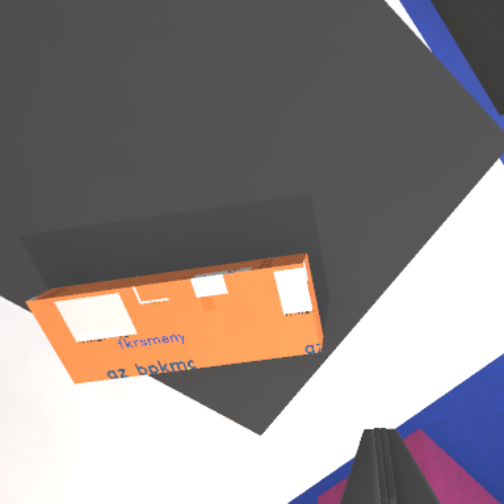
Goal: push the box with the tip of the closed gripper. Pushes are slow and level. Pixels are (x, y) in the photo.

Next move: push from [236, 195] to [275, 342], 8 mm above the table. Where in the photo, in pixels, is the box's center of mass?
[187, 320]

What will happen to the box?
It slides, and turns clockwise by about 35° (seen from above).
